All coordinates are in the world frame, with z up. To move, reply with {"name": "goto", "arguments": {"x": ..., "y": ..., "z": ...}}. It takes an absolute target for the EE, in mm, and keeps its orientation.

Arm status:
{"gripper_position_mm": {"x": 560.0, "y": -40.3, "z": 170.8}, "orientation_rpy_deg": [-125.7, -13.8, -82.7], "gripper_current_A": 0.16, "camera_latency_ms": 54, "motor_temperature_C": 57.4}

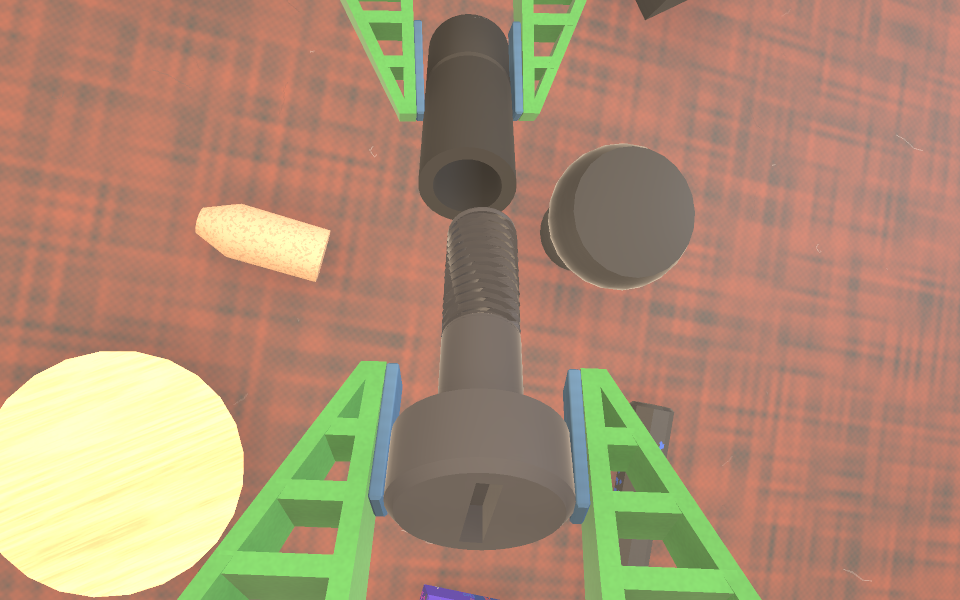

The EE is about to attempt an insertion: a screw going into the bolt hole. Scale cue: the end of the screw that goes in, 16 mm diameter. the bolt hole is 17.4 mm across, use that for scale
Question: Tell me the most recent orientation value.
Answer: [-125.7, -13.8, -82.7]
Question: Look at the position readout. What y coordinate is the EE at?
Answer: -40.3 mm
